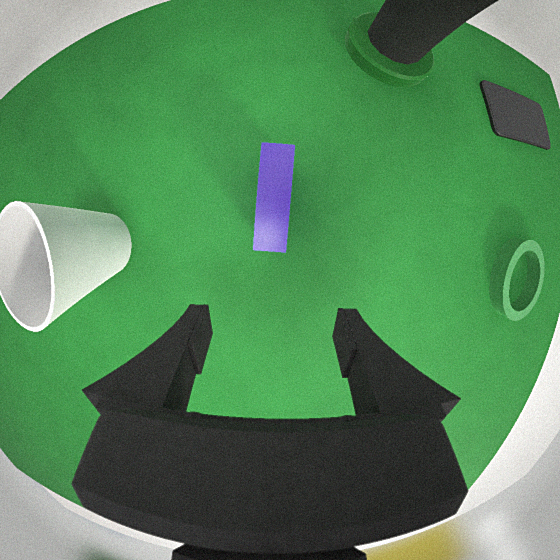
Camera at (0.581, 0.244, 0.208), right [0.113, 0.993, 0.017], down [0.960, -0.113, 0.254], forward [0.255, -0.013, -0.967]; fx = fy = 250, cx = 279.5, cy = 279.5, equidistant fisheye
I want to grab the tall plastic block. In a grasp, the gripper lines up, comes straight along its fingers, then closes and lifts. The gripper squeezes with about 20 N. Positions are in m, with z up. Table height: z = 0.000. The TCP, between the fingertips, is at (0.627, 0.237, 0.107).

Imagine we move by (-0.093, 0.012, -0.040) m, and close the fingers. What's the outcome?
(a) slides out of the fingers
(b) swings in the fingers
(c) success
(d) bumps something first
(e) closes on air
c

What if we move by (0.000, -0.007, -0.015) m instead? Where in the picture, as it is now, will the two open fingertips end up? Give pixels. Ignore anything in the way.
(205, 308) and (315, 311)

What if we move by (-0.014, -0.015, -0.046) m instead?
(202, 271) and (292, 273)

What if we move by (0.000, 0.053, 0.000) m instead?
(329, 306) and (433, 305)

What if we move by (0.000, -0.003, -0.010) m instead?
(210, 311) and (324, 314)

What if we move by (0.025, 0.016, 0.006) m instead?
(254, 370) and (370, 368)

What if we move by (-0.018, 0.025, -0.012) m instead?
(262, 267) and (377, 271)

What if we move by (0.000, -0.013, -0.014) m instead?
(194, 310) and (303, 313)
